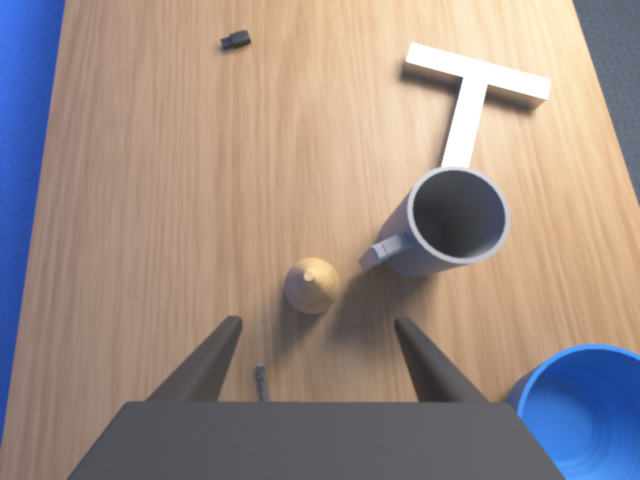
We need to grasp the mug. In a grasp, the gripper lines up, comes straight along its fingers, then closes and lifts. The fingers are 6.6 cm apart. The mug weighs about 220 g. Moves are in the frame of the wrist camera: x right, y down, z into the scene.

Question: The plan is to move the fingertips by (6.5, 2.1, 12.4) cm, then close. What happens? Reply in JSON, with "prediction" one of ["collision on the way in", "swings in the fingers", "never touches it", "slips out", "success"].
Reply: {"prediction": "never touches it"}

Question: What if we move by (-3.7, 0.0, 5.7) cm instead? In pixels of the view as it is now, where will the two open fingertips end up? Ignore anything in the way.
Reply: (208, 297) and (312, 297)

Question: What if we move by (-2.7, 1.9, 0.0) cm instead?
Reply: (179, 365) and (331, 366)
